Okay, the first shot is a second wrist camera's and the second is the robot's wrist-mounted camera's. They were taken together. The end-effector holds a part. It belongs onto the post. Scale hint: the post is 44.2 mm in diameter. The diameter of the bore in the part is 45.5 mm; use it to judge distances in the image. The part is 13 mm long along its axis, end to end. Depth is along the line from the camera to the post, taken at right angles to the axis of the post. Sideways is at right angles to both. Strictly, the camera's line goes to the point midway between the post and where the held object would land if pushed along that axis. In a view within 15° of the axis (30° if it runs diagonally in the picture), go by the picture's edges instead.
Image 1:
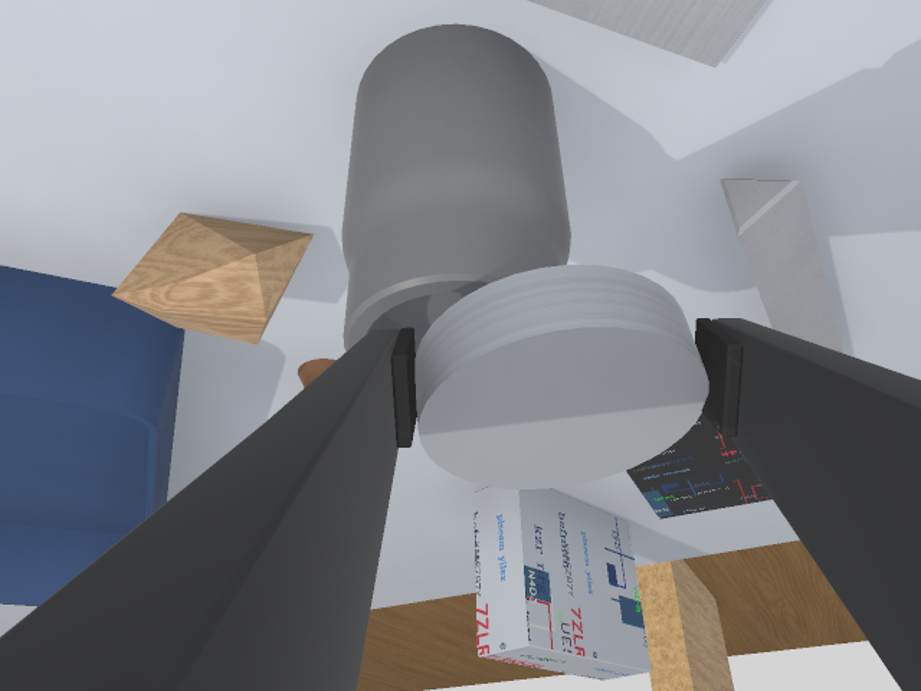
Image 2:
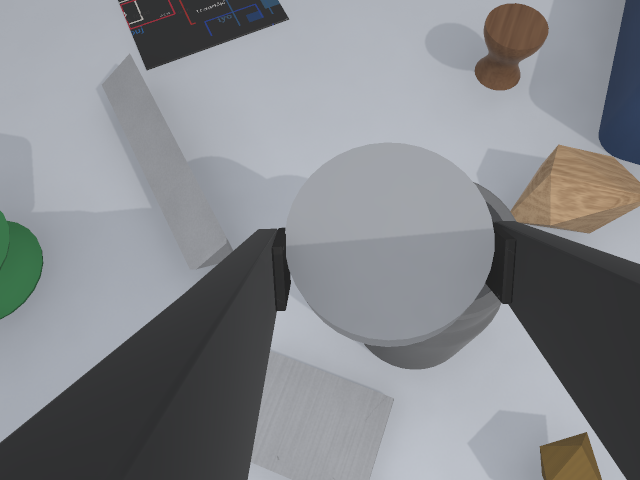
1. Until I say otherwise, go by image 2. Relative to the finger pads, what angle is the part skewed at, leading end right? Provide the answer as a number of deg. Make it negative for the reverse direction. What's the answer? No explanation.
5
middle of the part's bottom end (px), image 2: (386, 250)
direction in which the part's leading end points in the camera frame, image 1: [-0.10, -0.77, 0.63]
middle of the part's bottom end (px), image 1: (550, 360)
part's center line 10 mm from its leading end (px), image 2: (387, 238)
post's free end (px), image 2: (444, 241)
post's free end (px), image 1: (458, 350)
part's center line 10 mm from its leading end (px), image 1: (560, 405)
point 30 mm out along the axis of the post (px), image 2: (470, 190)
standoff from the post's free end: 5.9 mm
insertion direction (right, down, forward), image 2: [0.02, 0.40, 0.92]
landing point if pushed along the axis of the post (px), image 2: (384, 258)

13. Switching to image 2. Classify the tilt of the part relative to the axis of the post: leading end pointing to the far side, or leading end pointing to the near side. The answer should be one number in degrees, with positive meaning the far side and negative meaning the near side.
6

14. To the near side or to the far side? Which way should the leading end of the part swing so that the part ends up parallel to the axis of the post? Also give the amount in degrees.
near side, 6°

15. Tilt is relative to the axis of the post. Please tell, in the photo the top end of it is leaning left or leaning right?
left

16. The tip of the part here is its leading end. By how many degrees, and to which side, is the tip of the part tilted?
3° to the right

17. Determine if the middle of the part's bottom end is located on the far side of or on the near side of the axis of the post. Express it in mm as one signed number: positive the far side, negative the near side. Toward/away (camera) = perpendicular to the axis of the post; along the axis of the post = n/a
-11.1

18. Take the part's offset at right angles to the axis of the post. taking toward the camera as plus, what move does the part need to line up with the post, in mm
-11.1 mm
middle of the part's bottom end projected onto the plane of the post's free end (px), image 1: (547, 333)
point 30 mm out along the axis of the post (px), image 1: (460, 496)

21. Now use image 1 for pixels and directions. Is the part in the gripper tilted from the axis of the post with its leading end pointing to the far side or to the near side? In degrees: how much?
far side, 4°

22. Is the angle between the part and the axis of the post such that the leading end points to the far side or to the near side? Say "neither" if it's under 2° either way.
far side
